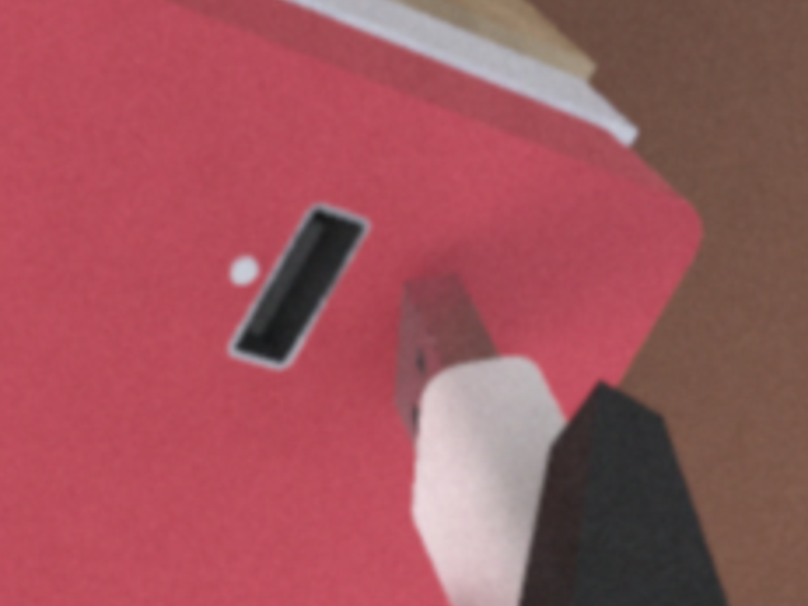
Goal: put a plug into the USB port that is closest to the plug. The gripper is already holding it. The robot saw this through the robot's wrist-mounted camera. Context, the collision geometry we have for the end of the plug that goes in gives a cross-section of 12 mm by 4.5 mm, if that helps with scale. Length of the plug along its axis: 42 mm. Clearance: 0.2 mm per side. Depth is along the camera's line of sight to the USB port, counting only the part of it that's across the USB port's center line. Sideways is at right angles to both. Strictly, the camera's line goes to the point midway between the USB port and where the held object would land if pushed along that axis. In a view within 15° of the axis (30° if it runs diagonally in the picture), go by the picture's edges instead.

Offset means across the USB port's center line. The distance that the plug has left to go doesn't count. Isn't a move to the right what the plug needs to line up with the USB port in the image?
No

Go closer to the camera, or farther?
Closer.

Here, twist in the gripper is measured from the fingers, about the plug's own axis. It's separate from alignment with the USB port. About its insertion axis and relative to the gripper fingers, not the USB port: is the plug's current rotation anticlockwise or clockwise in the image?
anticlockwise

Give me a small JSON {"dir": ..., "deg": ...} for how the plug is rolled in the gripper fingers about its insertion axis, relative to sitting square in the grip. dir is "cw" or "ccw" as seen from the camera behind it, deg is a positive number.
{"dir": "ccw", "deg": 31}

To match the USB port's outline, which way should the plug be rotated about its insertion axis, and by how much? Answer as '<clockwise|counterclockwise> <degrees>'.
clockwise 31

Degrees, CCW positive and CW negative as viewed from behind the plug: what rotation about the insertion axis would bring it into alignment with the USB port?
-31°

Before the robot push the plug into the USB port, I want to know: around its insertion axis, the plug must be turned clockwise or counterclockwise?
Clockwise

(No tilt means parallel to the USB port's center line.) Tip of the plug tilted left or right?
Right
